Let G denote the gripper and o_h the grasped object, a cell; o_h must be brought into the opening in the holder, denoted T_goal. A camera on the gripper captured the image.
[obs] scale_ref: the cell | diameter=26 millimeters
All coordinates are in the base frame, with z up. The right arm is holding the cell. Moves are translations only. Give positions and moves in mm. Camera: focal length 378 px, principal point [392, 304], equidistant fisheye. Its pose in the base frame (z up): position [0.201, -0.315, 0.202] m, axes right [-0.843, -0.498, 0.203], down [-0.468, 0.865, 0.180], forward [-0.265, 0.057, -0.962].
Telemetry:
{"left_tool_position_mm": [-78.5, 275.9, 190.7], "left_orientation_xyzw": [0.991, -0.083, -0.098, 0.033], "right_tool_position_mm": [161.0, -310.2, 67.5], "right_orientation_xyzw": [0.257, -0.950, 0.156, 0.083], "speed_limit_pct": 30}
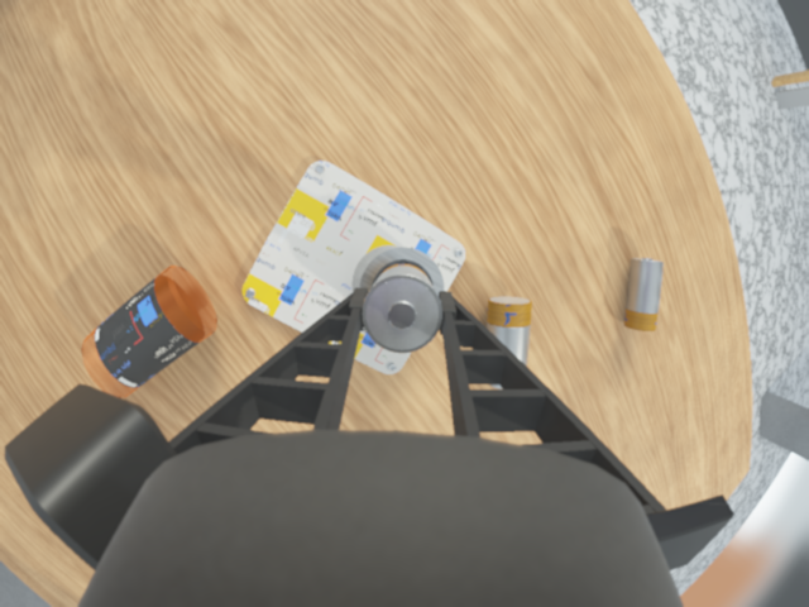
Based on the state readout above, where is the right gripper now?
[161.0, -310.2, 67.5]
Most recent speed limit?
30%
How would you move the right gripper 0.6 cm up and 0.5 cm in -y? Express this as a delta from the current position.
[0.0, -5.0, 6.0]
